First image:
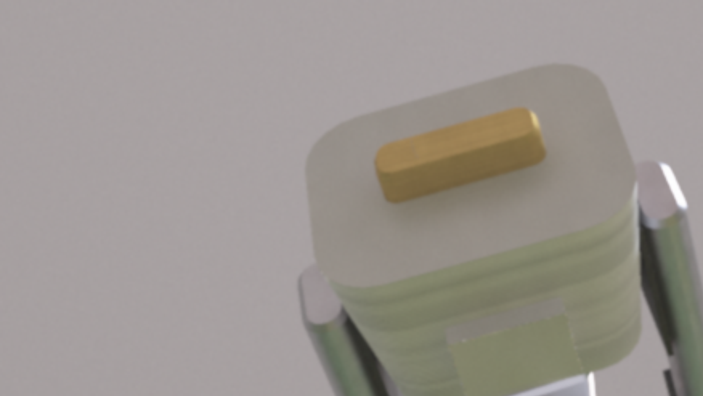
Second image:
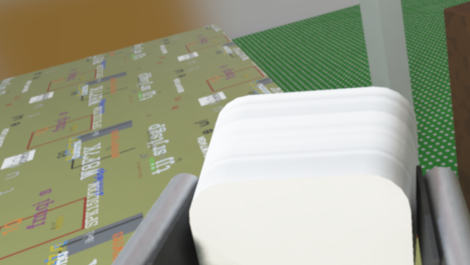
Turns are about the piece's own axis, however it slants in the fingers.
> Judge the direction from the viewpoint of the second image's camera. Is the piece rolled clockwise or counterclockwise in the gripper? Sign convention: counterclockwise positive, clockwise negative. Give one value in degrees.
+2
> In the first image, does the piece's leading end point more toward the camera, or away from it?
Toward
